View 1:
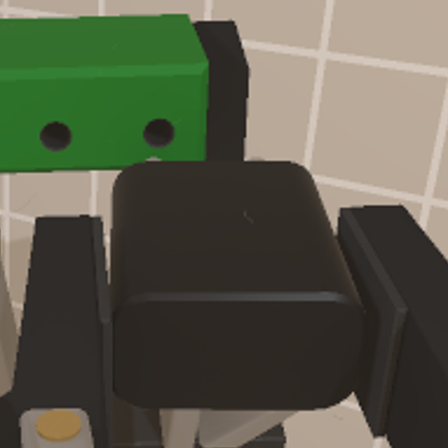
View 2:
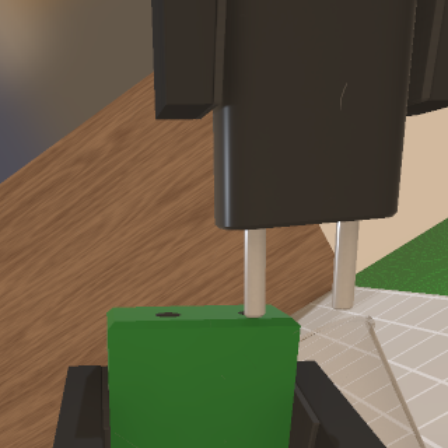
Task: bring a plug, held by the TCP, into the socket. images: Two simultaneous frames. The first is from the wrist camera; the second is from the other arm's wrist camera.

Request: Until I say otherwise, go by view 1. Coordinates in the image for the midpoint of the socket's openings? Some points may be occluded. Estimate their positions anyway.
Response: (107, 135)

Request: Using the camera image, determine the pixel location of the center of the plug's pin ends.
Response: (204, 166)

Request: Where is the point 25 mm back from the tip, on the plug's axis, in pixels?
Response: (214, 229)

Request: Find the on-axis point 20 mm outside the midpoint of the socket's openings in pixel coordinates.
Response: (113, 181)

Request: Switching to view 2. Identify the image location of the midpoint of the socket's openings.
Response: (209, 313)

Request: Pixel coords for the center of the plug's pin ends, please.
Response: (298, 312)

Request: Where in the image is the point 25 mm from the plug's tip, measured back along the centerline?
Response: (302, 188)

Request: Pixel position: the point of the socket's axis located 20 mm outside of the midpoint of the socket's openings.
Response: (213, 220)

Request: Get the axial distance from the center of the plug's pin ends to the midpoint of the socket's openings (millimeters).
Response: 1.2

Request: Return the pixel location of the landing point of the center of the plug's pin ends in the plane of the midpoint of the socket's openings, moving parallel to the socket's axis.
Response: (297, 317)

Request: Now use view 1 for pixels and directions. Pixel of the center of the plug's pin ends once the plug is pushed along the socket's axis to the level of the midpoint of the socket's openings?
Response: (203, 164)

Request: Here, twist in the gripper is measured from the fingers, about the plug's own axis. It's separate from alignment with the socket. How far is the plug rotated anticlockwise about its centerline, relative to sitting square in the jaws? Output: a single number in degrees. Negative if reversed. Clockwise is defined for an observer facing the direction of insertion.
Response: 0

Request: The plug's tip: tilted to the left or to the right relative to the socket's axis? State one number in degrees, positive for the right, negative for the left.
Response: 4

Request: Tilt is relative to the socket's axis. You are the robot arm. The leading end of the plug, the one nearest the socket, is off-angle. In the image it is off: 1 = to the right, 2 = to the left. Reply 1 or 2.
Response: 1

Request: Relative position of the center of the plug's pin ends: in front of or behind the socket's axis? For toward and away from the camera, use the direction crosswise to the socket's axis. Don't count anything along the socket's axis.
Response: behind

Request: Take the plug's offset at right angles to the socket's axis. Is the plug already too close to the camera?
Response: No
